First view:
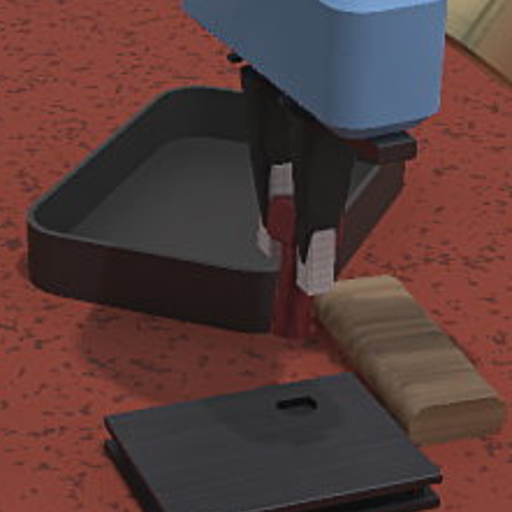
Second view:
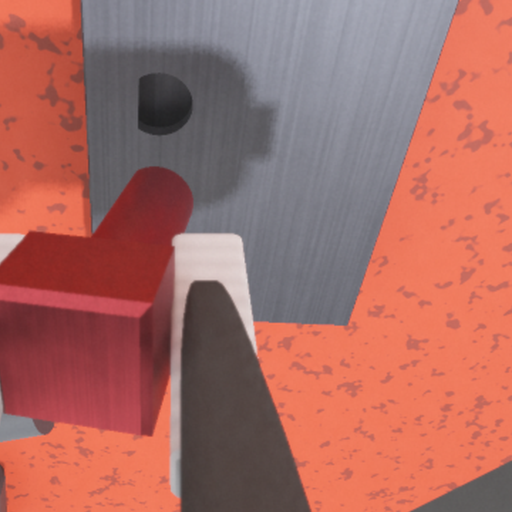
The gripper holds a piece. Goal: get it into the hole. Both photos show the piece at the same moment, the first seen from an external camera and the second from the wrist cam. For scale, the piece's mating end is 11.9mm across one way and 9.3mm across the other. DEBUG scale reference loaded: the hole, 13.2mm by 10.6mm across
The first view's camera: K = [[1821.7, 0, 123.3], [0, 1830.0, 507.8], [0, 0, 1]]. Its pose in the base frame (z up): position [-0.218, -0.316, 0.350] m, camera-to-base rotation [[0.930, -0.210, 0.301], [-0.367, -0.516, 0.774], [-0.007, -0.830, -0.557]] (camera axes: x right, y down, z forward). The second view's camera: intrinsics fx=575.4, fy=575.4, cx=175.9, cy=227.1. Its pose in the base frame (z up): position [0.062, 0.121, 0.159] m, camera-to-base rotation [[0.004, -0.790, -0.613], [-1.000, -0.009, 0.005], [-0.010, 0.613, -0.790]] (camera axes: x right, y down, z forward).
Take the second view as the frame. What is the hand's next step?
Tilt the piece's rear end 10.9° right and 10.3° to the far side, pivoting on its tip. Twist it 3.0° clockwise, as seen from its rear end. Shift the piece 0.8 mm left and 4.0 mm to the near side. Then slide it straight in.
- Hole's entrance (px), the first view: (296, 404)
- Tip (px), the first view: (289, 333)
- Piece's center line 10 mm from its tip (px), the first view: (294, 302)
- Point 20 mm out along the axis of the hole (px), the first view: (299, 349)
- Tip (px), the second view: (157, 201)
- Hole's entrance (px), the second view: (158, 105)
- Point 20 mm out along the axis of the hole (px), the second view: (154, 159)
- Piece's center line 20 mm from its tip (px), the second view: (124, 262)
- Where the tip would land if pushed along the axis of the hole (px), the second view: (162, 124)
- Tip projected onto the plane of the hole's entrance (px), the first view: (285, 408)
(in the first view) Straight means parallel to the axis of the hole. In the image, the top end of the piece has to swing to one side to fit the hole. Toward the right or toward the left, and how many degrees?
Toward the left, 5.0°
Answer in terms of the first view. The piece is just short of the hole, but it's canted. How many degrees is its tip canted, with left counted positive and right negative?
+5.0°
